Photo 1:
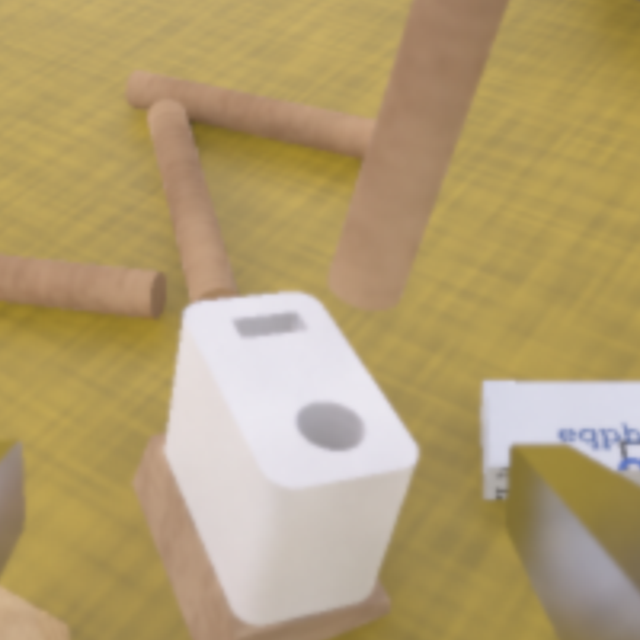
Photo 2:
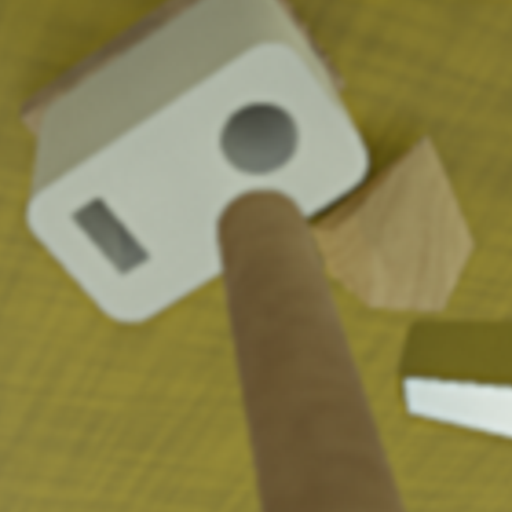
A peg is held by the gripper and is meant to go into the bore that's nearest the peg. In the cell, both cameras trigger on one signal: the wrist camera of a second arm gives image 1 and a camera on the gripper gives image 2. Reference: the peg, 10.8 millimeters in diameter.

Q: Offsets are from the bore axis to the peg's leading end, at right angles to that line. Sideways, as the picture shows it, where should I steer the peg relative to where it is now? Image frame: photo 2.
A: Further right

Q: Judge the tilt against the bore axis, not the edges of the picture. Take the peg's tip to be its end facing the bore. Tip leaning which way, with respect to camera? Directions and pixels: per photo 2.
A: Away from the camera.

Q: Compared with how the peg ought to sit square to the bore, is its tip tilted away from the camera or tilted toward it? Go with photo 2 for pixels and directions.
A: Away from the camera

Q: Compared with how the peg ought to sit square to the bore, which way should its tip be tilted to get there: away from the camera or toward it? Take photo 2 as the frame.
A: Toward it
